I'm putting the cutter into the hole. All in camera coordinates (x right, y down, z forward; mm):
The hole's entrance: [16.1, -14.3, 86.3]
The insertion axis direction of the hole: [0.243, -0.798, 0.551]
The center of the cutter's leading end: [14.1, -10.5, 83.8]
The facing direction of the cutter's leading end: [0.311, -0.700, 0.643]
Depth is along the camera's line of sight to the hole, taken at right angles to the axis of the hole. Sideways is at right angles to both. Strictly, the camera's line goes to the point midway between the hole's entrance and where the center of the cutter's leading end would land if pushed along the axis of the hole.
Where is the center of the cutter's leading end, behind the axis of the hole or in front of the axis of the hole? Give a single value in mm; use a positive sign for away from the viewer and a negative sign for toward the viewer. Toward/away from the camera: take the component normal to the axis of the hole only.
0.1
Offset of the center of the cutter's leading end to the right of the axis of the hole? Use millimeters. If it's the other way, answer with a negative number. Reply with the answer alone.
-0.8
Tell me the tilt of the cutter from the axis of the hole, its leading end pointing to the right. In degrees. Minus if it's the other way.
4
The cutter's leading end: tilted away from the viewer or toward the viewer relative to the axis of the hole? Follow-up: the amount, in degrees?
away, 8°
